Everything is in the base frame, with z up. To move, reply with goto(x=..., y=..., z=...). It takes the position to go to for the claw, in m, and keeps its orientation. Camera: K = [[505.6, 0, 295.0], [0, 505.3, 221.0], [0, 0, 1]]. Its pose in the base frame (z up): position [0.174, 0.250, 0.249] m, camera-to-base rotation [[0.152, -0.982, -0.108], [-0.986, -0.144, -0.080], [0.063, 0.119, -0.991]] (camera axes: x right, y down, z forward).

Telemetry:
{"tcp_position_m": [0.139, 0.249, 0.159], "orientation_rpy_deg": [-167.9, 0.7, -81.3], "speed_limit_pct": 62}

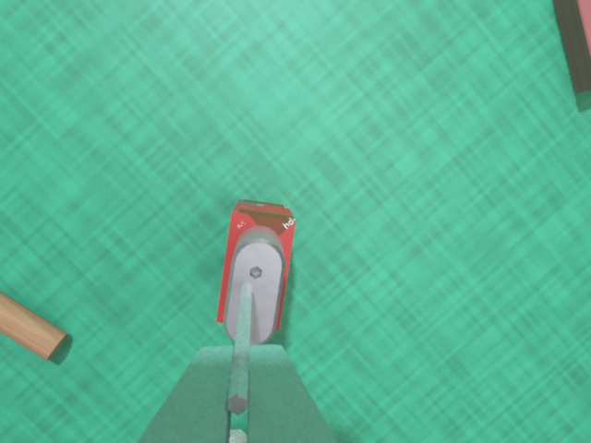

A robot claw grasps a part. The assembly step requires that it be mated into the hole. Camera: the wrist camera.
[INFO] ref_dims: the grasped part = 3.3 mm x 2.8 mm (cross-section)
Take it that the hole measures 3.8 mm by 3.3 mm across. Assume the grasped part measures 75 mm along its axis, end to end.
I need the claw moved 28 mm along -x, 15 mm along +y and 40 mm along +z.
goto(x=0.111, y=0.264, z=0.199)
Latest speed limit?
62%
